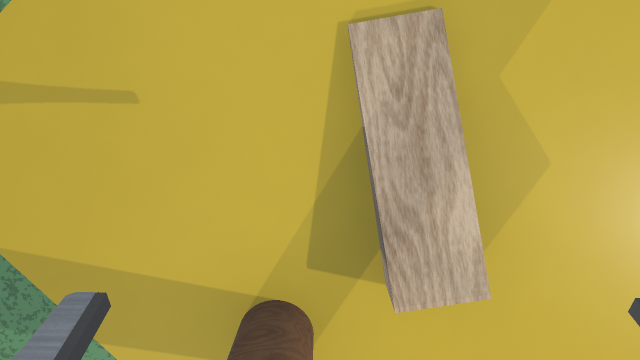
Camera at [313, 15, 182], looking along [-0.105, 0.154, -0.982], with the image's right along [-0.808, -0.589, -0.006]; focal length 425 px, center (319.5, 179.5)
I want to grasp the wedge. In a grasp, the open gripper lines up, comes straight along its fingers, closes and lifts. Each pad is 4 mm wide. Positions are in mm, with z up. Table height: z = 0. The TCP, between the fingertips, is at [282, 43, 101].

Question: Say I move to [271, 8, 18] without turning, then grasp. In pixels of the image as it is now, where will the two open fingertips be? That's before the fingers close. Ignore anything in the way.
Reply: [282, 148] and [558, 151]

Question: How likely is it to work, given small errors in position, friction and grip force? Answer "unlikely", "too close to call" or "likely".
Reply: unlikely

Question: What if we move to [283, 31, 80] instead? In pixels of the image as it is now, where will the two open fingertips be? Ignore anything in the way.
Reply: [171, 222] and [599, 226]
